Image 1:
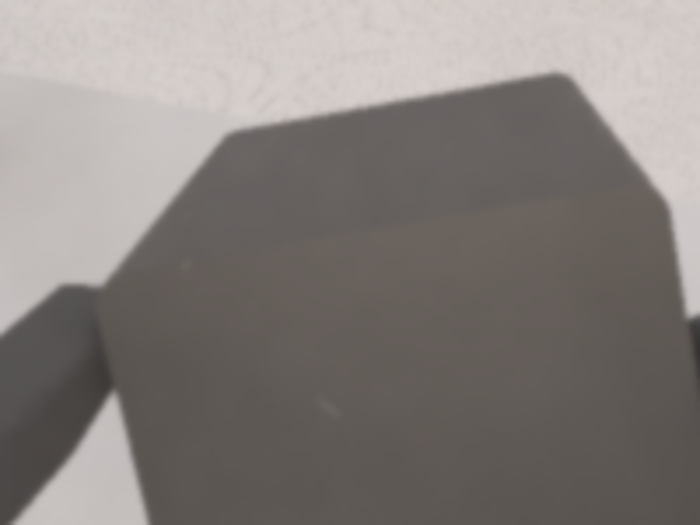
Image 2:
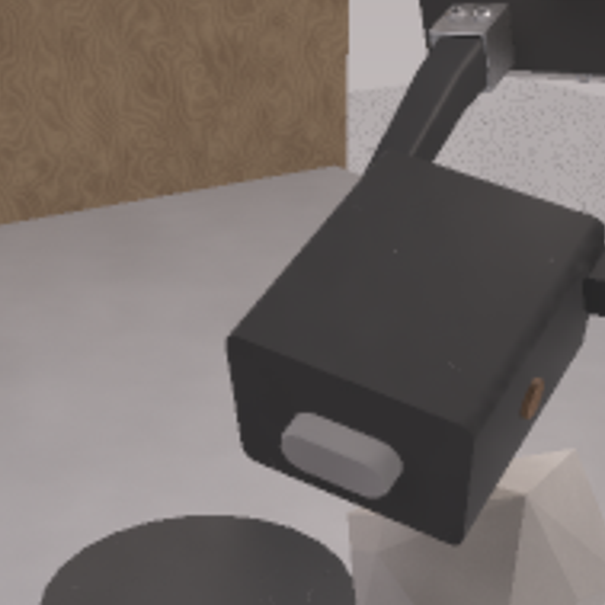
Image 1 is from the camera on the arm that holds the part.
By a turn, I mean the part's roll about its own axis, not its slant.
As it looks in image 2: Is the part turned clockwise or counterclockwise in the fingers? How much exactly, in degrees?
clockwise, 13°

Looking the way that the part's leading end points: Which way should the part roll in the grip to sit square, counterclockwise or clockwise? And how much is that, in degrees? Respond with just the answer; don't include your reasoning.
clockwise, 13°

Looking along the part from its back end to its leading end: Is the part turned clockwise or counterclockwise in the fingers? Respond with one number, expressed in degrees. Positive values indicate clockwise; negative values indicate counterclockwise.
-13

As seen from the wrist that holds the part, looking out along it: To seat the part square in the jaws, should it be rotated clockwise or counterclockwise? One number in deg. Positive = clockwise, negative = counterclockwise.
13
